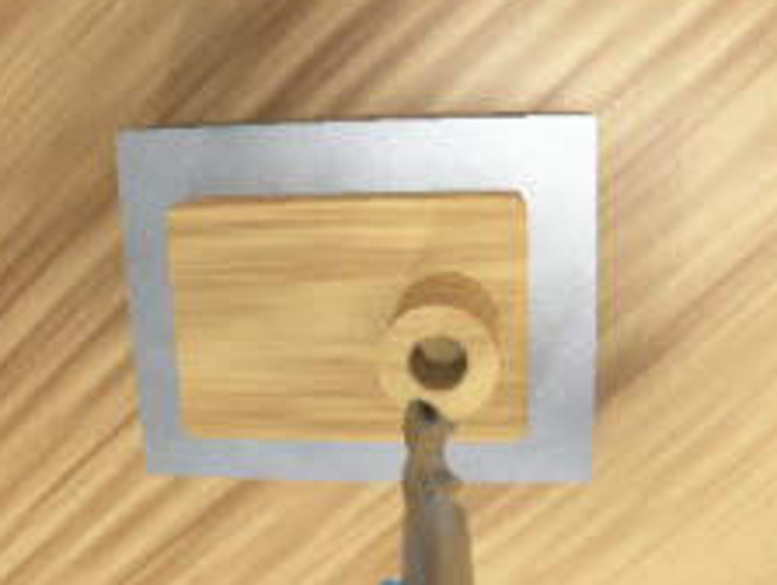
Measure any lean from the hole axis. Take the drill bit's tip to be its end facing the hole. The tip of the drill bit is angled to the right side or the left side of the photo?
It is angled to the left side.

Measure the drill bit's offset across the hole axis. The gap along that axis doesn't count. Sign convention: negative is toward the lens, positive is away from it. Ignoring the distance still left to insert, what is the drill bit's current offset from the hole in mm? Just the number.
8

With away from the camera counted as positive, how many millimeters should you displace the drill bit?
-8 mm

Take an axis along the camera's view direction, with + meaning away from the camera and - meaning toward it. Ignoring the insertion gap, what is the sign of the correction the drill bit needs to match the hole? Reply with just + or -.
-
